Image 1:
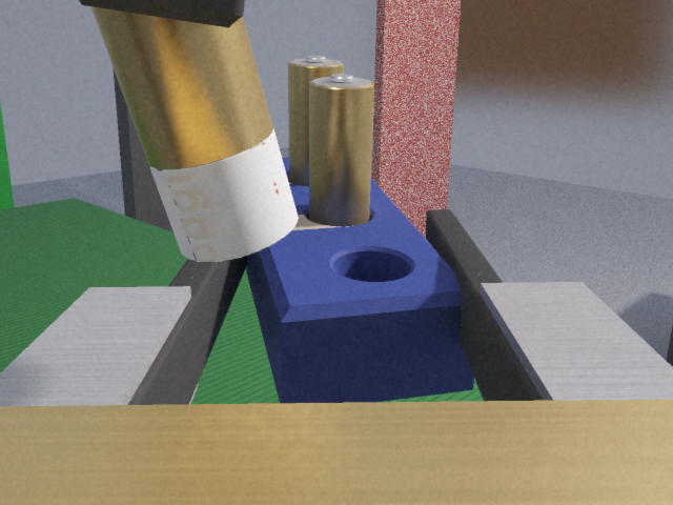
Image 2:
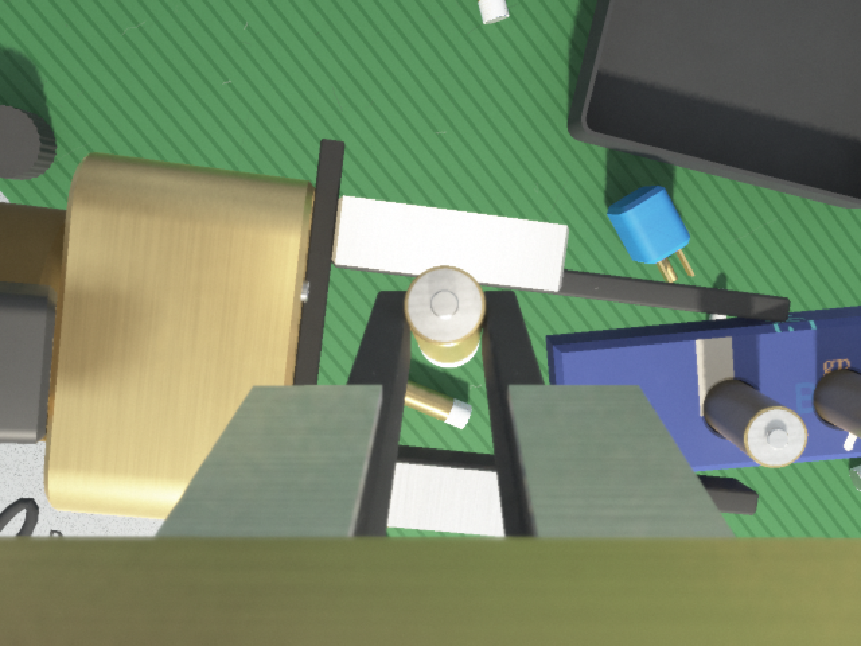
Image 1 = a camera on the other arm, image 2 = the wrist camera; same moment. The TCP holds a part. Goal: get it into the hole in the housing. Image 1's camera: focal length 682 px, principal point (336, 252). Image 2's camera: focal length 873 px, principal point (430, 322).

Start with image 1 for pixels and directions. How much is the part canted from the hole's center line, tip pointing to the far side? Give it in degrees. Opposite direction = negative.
2
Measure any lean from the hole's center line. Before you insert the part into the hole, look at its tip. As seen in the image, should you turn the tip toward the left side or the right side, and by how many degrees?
The left side, 14 degrees
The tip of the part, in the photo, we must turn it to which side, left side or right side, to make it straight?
left
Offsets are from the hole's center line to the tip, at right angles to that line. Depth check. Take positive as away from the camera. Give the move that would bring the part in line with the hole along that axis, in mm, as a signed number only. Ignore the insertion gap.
+48
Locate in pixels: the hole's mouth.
(372, 263)
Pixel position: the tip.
(240, 234)
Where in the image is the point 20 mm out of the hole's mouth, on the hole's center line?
(376, 165)
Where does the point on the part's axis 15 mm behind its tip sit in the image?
(201, 112)
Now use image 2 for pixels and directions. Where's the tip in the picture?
(448, 336)
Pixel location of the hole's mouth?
(623, 418)
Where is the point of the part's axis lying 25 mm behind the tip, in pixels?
(447, 323)
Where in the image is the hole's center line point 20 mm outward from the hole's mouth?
(639, 437)
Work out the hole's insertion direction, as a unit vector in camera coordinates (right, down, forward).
[0.03, -0.12, 0.99]
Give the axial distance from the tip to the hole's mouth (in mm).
26
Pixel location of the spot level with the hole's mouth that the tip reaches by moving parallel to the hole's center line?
(449, 323)
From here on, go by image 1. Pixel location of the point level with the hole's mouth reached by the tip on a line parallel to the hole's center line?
(247, 413)
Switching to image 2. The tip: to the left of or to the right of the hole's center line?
left
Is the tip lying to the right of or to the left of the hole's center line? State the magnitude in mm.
46 mm left
